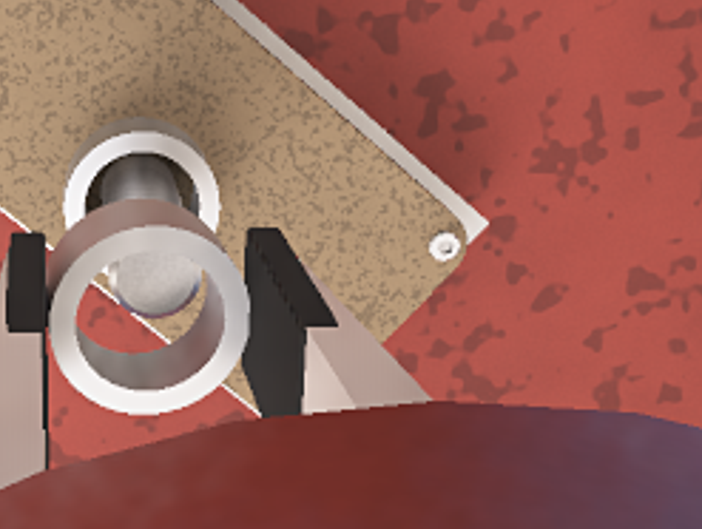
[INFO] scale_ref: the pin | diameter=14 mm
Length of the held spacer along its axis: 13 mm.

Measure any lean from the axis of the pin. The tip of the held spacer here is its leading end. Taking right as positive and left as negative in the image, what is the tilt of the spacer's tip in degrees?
-5°
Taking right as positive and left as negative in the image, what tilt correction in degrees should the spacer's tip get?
5°
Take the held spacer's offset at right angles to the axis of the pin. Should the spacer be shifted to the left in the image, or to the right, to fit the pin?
It should be shifted to the right.
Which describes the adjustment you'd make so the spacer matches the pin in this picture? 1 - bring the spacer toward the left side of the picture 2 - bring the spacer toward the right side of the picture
2
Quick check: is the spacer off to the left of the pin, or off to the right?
It's off to the left.
